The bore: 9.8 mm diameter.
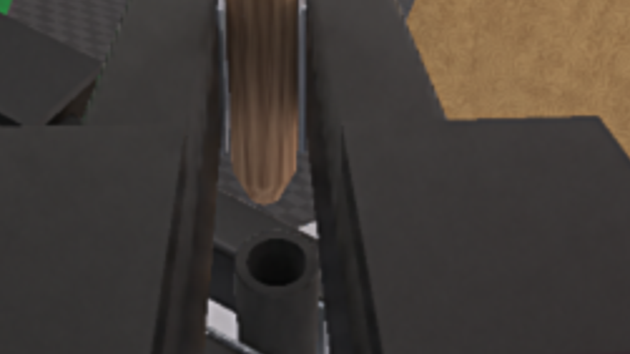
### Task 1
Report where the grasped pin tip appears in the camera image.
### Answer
(264, 192)

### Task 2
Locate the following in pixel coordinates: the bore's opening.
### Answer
(276, 262)

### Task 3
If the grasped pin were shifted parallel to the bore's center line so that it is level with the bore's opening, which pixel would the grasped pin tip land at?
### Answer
(265, 266)

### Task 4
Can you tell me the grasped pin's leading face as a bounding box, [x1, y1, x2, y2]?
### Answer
[248, 181, 280, 204]

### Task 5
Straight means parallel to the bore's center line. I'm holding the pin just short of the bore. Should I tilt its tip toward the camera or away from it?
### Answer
Away from the camera.

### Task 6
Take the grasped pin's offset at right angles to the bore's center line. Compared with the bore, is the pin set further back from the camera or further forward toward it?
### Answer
Further forward

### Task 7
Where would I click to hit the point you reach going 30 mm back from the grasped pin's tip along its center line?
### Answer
(262, 31)

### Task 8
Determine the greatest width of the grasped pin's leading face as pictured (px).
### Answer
32 px

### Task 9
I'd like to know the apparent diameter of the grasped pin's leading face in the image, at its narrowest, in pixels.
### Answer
22 px

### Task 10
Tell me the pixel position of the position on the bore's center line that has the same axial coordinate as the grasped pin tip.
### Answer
(276, 188)

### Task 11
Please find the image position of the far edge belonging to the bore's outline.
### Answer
(276, 238)
